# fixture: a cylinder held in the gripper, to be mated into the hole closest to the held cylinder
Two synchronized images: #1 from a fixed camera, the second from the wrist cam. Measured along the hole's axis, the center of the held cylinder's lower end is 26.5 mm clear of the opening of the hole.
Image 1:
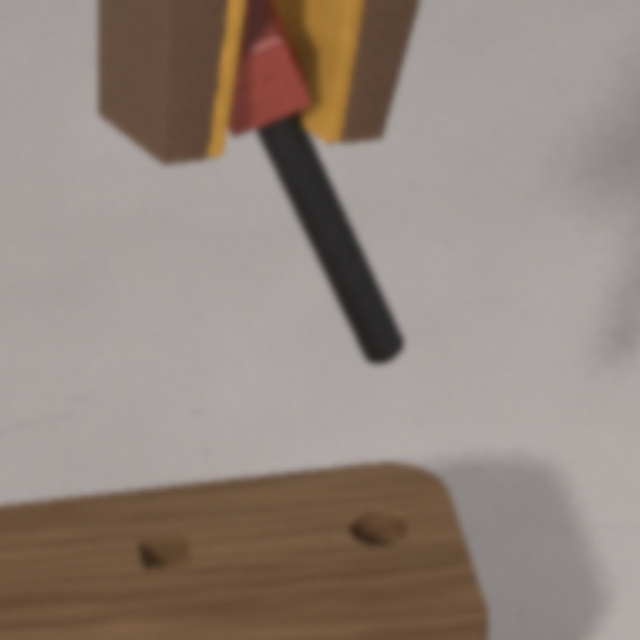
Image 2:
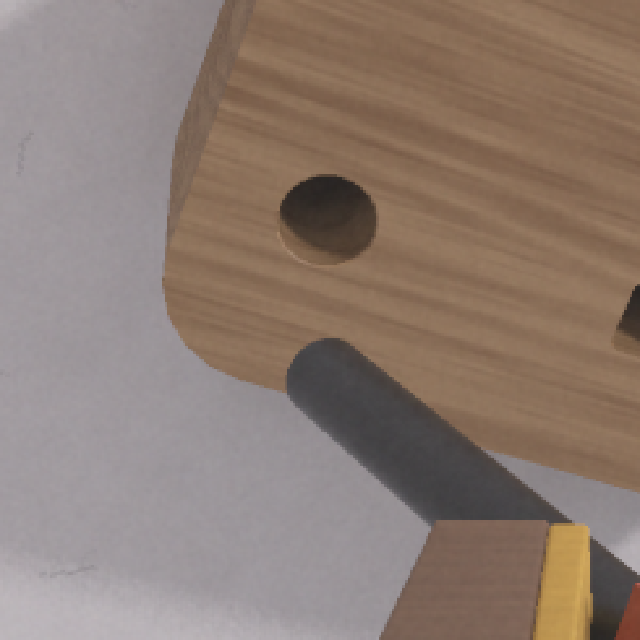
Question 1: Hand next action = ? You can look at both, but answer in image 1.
Tilt the cylinder's rear end 17.9° right and 13.0° farther from the camera, pivoting on its leading end. Move the cylinder 0.8 mm left and 1.0 mm closer to the camera. Then push it straight in.
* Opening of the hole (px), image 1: (378, 528)
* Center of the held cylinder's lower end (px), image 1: (384, 348)
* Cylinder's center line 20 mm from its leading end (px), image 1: (330, 234)
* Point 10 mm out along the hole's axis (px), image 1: (378, 464)
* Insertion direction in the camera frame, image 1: [0.10, 0.75, 0.65]
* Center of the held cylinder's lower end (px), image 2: (324, 376)
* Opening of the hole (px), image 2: (327, 221)
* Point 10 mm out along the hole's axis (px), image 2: (332, 271)
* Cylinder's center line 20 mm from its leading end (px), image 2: (469, 498)
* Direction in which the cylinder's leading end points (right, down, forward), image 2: [-0.56, -0.33, 0.76]
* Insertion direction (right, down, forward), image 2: [-0.21, -0.40, 0.89]
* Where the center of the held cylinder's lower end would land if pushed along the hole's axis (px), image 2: (311, 227)
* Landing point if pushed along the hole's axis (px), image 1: (384, 523)
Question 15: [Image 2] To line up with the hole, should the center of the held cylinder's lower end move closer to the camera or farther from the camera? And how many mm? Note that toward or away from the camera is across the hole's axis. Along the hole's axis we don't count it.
0.4 mm closer
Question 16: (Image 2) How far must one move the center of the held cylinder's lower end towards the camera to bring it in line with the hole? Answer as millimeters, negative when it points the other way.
0.4
